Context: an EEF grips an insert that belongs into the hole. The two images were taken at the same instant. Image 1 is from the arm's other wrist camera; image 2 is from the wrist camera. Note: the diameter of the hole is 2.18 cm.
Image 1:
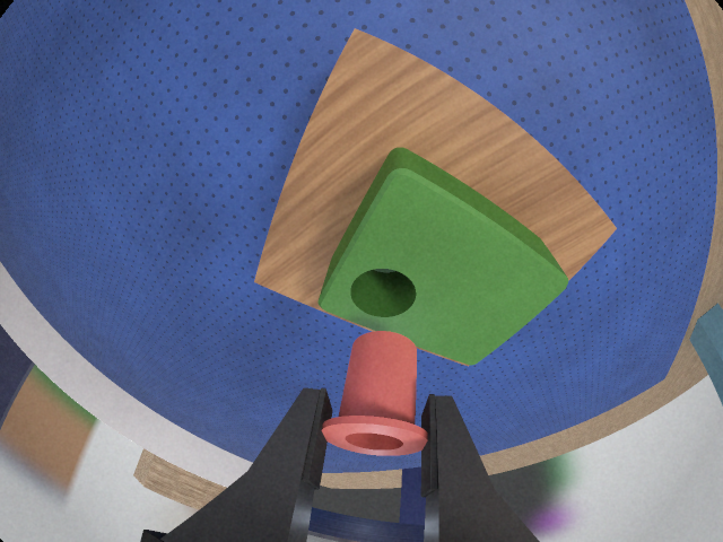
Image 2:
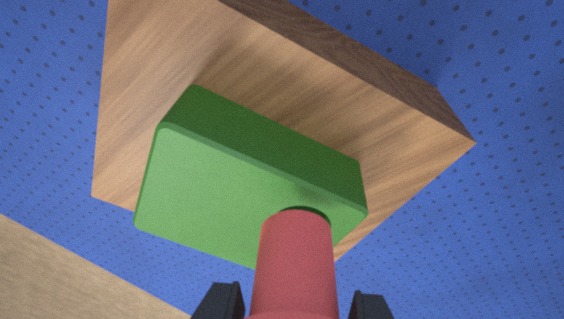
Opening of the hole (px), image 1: (383, 294)
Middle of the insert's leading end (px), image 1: (384, 351)
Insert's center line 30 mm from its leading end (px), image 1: (374, 437)
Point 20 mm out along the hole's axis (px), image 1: (379, 342)
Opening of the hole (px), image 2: (301, 225)
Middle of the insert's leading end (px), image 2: (295, 233)
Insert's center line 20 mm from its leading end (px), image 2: (294, 298)
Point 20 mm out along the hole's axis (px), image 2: (298, 276)
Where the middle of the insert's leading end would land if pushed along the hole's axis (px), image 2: (298, 200)
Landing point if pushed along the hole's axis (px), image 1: (386, 321)

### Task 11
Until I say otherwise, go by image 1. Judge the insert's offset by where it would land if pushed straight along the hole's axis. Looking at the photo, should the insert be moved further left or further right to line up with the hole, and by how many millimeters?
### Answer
Further left, 1.5 mm

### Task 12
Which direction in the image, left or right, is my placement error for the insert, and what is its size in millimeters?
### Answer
Right, 1.5 mm

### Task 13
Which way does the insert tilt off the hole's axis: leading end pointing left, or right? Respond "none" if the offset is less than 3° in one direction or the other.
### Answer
none

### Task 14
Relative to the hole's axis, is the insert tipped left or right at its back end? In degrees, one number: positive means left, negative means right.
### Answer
2

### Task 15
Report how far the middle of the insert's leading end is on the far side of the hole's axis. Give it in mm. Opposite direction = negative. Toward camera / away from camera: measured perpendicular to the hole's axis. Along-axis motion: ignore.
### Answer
13.2

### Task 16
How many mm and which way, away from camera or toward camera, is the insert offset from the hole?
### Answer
13.2 mm away from the camera.
